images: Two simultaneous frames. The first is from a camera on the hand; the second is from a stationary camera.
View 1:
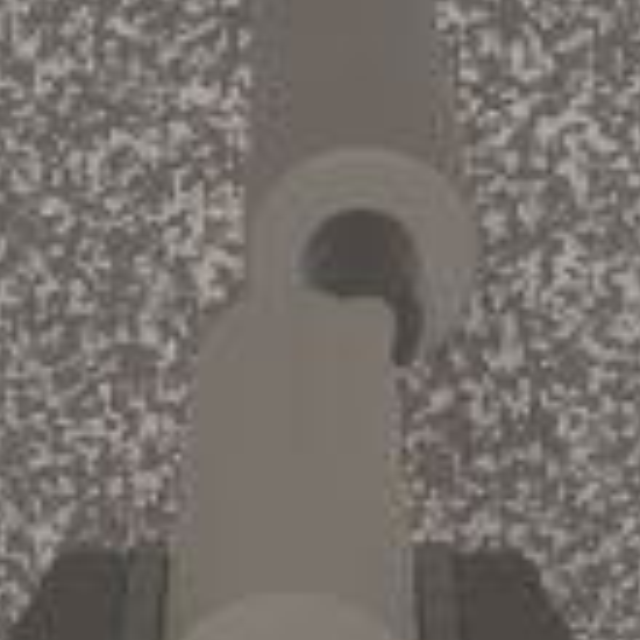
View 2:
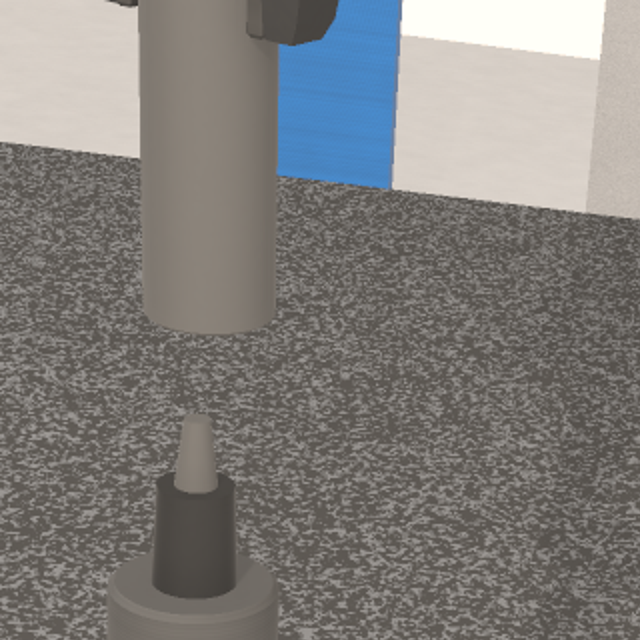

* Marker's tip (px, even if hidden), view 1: (367, 368)
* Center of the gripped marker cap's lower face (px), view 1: (292, 383)
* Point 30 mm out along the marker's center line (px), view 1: (384, 619)
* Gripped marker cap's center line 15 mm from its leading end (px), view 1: (292, 500)
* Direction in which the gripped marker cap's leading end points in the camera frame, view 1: [0.00, -0.42, 0.91]
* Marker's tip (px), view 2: (197, 418)
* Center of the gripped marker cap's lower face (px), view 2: (209, 313)
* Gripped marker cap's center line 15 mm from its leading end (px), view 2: (209, 141)
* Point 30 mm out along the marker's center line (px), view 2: (202, 86)
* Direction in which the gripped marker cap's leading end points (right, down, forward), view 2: [-0.12, 0.88, 0.46]
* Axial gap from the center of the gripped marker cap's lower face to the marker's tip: 12.2 mm
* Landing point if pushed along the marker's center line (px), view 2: (207, 445)
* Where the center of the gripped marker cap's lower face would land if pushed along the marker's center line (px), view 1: (292, 297)
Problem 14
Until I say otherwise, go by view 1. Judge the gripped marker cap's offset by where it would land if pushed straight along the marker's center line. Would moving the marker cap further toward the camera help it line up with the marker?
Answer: No
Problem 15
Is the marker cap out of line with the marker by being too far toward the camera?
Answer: Yes
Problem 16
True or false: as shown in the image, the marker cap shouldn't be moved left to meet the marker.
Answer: True
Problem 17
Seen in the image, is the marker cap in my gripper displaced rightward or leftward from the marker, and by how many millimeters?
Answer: Leftward, 4.2 mm
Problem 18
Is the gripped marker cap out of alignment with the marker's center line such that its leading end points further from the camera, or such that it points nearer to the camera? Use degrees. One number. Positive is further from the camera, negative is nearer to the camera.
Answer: +2
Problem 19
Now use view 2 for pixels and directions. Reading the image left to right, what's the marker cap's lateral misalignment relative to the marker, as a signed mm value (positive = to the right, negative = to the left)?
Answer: +0.9 mm
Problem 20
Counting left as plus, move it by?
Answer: 0.9 mm
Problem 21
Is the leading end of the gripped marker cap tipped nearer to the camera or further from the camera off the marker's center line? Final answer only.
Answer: Further
